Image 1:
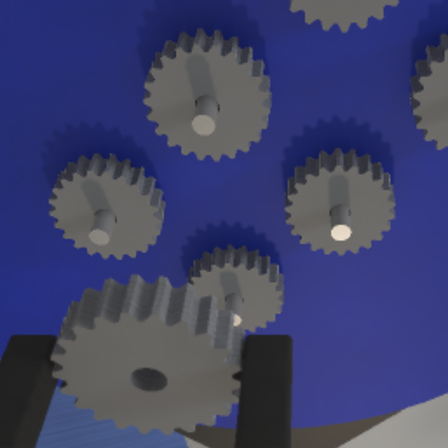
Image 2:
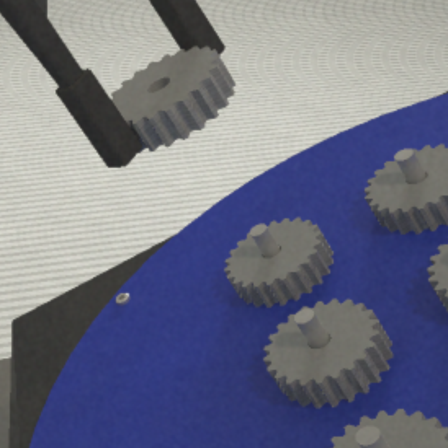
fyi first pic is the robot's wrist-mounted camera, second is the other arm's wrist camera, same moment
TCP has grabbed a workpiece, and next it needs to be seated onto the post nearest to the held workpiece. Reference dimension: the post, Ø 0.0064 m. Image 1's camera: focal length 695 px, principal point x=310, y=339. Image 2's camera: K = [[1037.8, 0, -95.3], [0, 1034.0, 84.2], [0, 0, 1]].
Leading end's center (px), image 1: x=156, y=342
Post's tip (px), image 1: x=203, y=125
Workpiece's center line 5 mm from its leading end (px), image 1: x=152, y=361
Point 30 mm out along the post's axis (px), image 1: x=190, y=188
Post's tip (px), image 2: x=304, y=316
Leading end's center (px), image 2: x=176, y=112
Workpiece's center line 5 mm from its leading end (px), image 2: x=167, y=98
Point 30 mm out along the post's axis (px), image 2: x=257, y=242
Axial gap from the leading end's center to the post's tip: 81 mm
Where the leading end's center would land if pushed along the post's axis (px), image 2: x=306, y=319
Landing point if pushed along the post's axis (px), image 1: x=199, y=130
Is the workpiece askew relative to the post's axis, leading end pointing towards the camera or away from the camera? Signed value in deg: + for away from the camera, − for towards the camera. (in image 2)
0
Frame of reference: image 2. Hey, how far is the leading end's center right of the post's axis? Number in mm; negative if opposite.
0
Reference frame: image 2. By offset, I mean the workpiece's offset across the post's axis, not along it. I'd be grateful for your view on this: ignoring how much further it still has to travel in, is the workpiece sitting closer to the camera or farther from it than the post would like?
closer
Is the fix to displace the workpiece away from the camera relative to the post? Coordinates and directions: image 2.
Yes
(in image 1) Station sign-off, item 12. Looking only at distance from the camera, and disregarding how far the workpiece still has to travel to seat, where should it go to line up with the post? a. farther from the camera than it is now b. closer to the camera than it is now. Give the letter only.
b
